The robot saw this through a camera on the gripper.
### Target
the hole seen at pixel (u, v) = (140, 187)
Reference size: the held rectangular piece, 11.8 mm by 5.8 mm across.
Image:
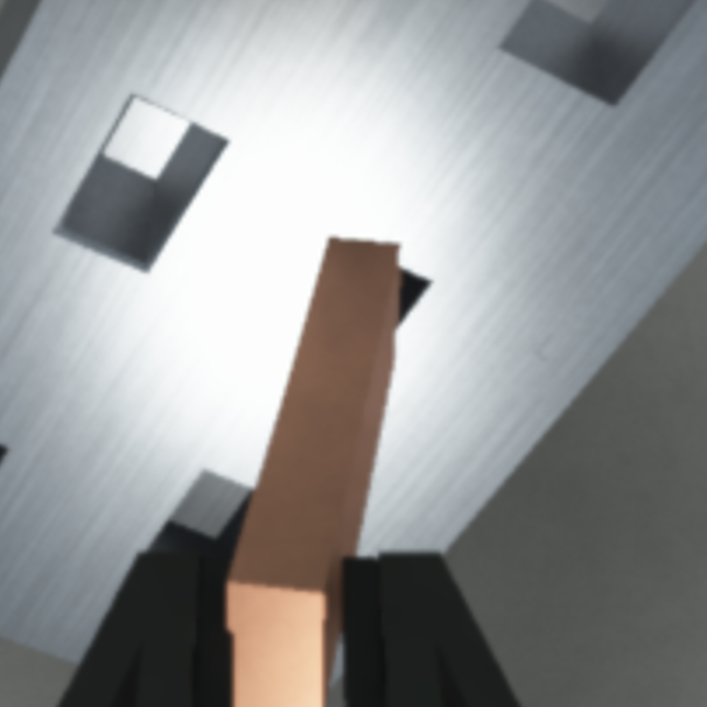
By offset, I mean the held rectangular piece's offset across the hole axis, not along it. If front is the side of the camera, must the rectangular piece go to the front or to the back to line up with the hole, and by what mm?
To the front, 8.0 mm.
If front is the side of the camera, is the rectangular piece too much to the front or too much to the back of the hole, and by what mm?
Too much to the back, 8.0 mm.
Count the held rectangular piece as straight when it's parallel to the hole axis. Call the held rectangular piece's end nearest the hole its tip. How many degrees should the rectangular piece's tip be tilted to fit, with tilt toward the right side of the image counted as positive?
-10°
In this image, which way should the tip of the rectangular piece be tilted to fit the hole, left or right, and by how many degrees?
Left, 10 degrees
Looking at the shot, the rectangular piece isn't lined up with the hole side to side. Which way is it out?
Right
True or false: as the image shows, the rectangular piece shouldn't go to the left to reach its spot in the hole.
False
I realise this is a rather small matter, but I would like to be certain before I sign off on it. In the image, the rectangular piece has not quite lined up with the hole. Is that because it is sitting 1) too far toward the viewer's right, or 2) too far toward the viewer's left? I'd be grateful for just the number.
1
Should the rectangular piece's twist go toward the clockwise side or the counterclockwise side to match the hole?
clockwise
